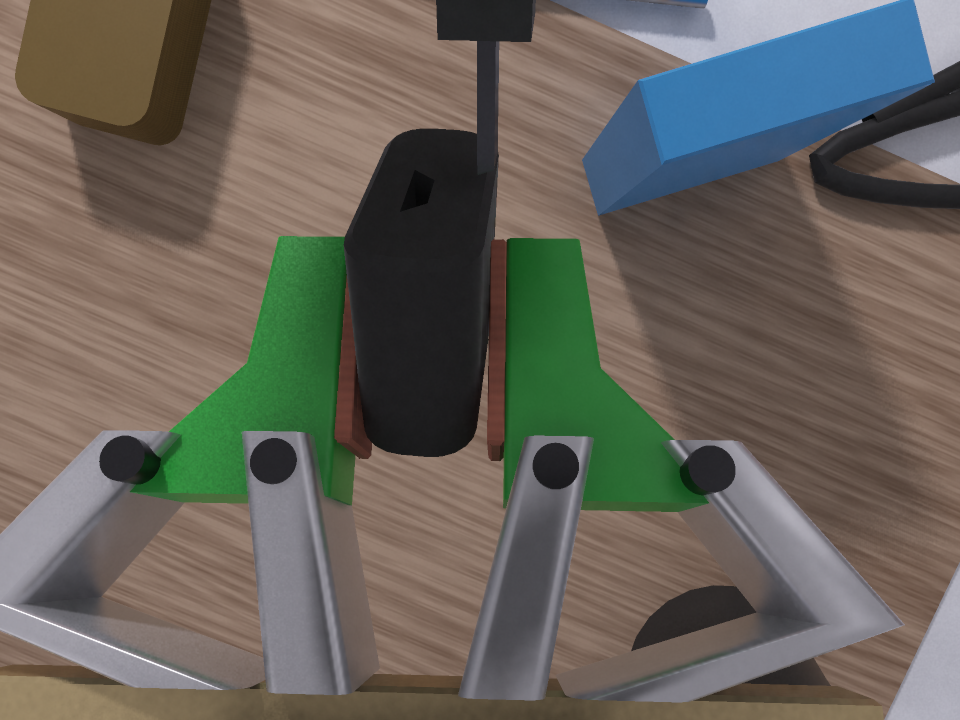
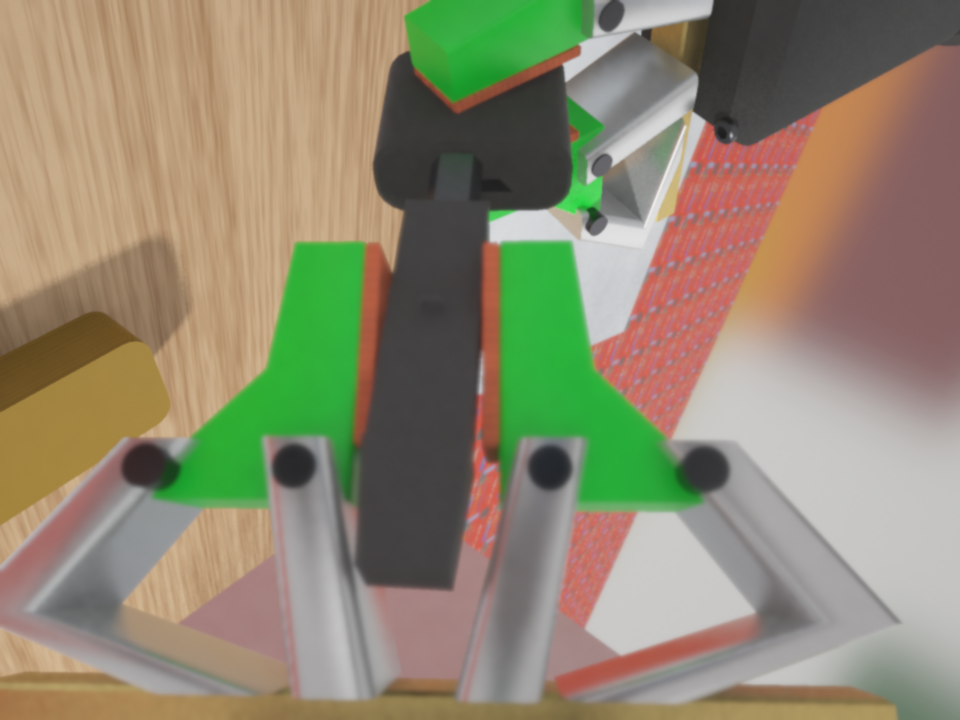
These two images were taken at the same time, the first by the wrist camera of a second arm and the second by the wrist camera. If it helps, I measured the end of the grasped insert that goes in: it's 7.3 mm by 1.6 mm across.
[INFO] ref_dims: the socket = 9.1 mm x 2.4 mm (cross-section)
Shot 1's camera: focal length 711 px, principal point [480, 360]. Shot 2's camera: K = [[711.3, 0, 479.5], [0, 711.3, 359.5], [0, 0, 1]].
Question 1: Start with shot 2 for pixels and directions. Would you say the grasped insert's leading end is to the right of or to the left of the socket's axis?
left
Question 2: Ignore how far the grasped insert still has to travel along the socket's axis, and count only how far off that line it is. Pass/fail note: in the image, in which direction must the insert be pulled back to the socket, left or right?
Right
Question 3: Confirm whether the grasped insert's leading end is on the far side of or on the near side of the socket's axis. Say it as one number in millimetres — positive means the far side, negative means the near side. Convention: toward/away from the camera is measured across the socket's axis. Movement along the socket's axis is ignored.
-6.4
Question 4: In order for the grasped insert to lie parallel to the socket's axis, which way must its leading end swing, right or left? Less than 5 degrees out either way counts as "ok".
ok
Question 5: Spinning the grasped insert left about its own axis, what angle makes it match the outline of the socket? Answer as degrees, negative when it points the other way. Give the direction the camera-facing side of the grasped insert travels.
0.3
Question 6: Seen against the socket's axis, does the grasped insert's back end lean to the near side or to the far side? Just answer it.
far side
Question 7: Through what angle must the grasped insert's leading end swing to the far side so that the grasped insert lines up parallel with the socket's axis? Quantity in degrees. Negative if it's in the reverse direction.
2.2
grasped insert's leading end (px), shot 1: [488, 161]
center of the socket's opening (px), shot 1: [419, 190]
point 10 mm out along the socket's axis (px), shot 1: [416, 91]
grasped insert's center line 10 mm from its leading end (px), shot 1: [489, 59]
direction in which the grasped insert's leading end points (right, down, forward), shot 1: [0.00, 0.78, 0.62]
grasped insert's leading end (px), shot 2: [457, 157]
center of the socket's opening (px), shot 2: [482, 185]
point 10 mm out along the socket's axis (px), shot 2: [481, 232]
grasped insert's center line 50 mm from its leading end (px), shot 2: [417, 484]
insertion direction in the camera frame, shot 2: [0.02, -0.80, 0.60]
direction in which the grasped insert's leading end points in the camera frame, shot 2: [0.06, -0.82, 0.57]
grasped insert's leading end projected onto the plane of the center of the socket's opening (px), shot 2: [457, 148]
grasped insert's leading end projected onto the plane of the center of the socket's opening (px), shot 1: [487, 179]
